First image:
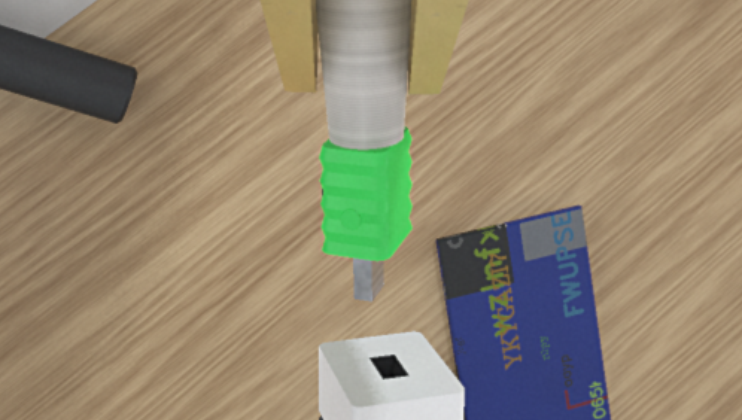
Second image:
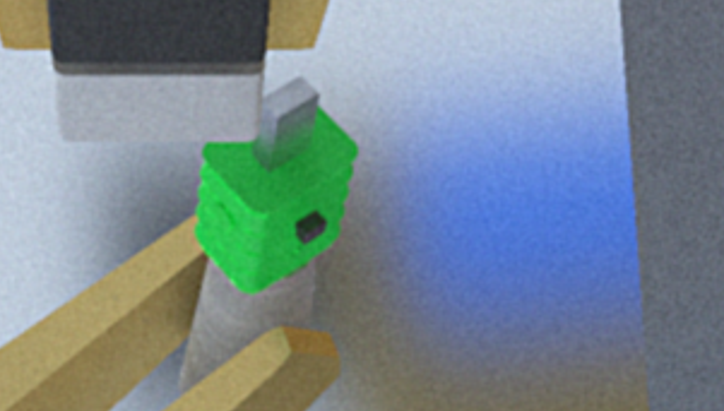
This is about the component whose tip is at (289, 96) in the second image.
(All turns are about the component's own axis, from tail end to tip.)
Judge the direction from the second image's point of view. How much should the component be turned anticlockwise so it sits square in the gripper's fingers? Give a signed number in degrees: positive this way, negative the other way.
-19.6

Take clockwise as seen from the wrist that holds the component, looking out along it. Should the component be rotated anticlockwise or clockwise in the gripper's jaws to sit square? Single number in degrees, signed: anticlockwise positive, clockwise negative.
+19.6

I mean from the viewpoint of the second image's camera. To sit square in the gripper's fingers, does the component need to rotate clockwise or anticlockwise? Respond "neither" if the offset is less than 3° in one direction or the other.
clockwise

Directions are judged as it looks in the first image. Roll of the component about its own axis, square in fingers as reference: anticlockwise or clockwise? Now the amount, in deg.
19.6° clockwise
